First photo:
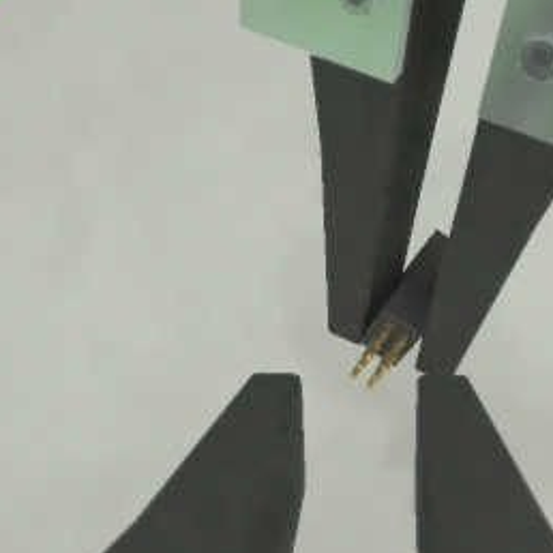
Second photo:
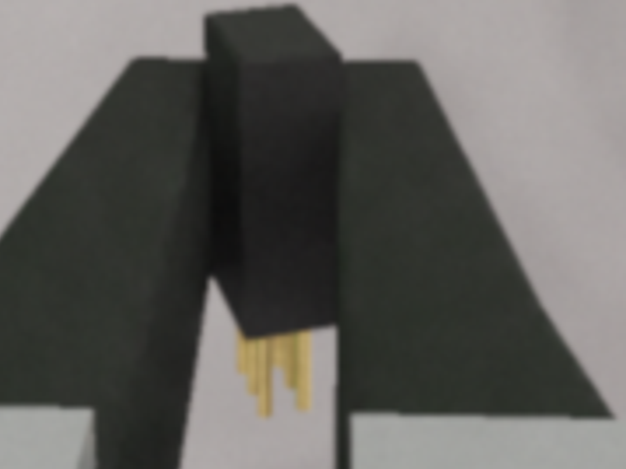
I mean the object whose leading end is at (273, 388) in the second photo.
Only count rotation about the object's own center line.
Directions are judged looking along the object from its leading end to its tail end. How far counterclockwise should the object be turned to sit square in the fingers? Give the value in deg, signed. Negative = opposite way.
19
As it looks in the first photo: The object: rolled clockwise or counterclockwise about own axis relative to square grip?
clockwise
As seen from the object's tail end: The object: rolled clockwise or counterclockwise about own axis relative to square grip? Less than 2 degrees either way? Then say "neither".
counterclockwise
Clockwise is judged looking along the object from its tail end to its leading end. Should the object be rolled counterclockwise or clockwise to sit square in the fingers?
clockwise
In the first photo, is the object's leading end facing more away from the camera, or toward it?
toward
